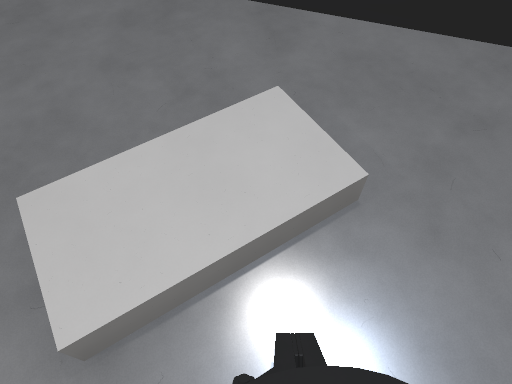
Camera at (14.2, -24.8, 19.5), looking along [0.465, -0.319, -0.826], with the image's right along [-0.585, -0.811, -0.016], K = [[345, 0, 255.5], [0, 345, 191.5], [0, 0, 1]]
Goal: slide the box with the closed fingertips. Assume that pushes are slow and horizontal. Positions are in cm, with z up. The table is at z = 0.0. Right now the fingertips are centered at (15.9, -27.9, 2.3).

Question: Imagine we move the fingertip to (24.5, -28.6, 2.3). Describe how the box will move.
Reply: It slides along with almost no turn.

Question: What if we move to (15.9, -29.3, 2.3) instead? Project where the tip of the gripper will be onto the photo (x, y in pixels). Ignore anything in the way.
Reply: (317, 325)

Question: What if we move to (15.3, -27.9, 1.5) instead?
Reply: (301, 359)

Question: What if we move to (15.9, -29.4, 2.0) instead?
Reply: (318, 325)

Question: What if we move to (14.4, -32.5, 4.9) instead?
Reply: (407, 293)
